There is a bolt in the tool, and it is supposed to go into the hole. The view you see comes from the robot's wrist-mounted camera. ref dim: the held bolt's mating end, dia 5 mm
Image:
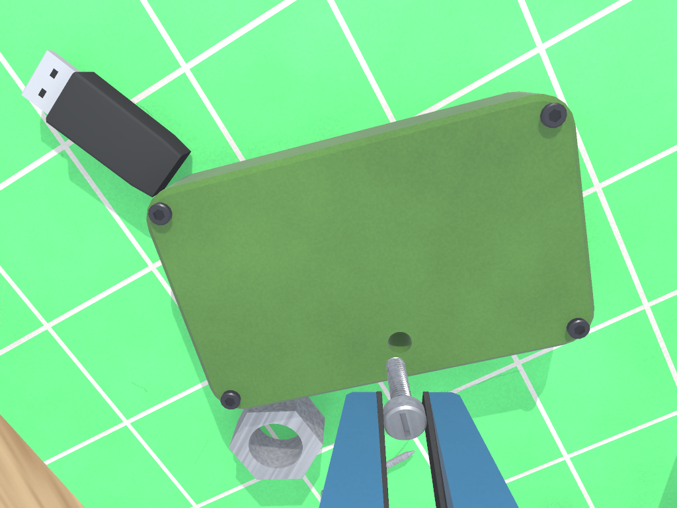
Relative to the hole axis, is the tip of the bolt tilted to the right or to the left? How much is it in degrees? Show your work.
Tip at (395, 364)
20 mm back along its center line: (404, 417)
If it were straight, that would be at (402, 412)
The difference has a component of 1.1 px to the right
At about 4.53 px/mm, that's 1.1 / 4.53 = 0.2 mm
Its back end leans asin(0.2 / 20) = 1° that way, so its tip points to the left
Final answer: 1° left
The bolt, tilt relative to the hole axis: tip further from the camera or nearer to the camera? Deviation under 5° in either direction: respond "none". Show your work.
If it were straight, the bolt would be seen about 32° from end-on
It's seen about 35° from end-on
Its back end leans 35 - 32 = 3° further from the camera, so its tip points nearer to the camera
Final answer: none
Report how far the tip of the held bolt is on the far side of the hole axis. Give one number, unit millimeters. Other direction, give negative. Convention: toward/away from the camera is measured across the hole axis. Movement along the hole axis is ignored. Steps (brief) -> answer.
Tip at (395, 364), hole at (399, 342)
Gap along the axis ≈ 8.3 mm
Pushed straight in, it lands at (393, 348)
Its miss has a component of 4.7 px further from the camera
Scale that way ≈ 3.25 px/mm
Offset = 4.7 / 3.25 = 1.4 mm
Final answer: 1.4
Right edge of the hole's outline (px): (411, 340)
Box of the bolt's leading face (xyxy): [386, 356, 404, 372]
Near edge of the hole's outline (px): (398, 332)
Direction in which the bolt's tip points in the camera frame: [0.00, -0.39, 0.92]
